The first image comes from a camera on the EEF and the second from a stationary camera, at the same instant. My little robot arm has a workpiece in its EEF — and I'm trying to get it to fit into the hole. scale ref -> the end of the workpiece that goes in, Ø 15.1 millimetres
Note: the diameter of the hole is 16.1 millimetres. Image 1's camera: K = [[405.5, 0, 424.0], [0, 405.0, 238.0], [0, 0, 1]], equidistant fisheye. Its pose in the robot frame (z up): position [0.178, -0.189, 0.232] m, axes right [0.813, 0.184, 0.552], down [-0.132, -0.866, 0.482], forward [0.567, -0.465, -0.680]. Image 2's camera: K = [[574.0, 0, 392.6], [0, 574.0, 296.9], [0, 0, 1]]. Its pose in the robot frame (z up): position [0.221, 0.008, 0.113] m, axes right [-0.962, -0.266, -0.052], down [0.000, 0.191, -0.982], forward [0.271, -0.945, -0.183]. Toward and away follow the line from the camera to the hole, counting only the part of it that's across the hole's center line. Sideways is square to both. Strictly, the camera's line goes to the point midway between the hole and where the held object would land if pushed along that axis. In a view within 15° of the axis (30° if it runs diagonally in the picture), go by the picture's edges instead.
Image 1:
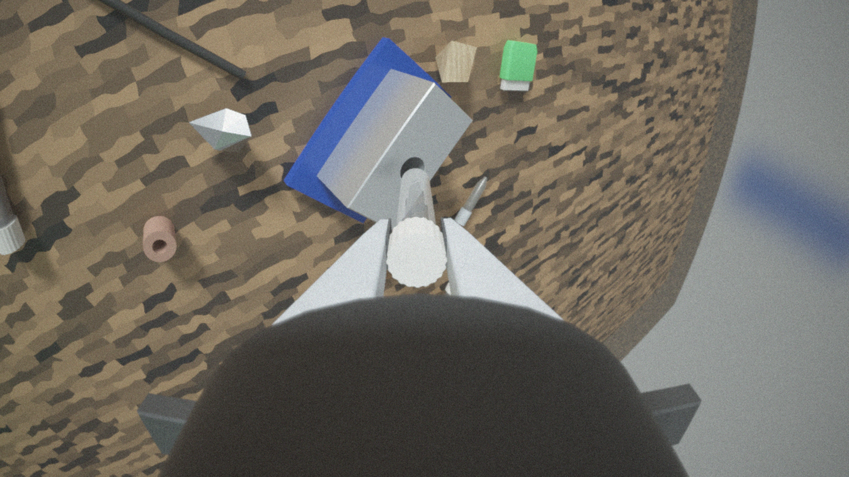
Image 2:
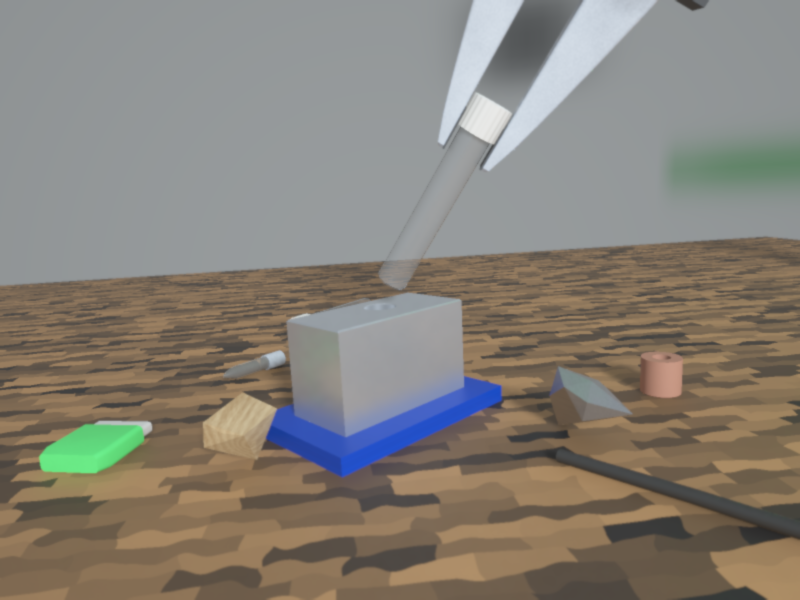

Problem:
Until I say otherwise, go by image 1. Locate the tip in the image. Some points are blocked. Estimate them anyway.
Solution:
(415, 181)
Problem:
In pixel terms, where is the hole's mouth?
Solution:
(412, 170)
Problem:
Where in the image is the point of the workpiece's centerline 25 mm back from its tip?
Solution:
(415, 195)
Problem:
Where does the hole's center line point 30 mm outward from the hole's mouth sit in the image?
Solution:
(444, 191)
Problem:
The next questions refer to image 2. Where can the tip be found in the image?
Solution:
(390, 281)
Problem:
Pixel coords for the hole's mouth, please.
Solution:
(379, 306)
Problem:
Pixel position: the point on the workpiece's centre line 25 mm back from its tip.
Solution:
(414, 239)
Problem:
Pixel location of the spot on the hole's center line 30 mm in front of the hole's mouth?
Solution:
(376, 247)
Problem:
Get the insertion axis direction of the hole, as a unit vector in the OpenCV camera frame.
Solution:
[0.05, 0.98, 0.18]
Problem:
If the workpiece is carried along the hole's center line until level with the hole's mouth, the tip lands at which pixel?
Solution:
(392, 306)
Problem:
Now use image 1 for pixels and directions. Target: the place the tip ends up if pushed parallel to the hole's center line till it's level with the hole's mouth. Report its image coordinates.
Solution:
(403, 173)
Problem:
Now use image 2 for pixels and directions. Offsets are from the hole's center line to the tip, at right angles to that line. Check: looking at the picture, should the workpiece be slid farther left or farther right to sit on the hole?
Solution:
Farther left
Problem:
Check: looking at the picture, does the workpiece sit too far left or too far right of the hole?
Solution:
Too far right
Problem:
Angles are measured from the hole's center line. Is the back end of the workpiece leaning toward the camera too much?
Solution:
Yes
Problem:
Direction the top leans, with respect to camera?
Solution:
Toward the camera.
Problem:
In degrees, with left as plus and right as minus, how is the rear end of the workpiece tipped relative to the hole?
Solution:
-30°
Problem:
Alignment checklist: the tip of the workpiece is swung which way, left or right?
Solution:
left
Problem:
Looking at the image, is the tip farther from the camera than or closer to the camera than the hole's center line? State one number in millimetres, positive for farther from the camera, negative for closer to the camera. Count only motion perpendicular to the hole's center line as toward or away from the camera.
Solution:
-1
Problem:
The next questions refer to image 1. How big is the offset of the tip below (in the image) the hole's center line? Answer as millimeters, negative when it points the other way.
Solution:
4
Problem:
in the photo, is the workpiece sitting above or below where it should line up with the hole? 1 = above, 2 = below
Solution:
2
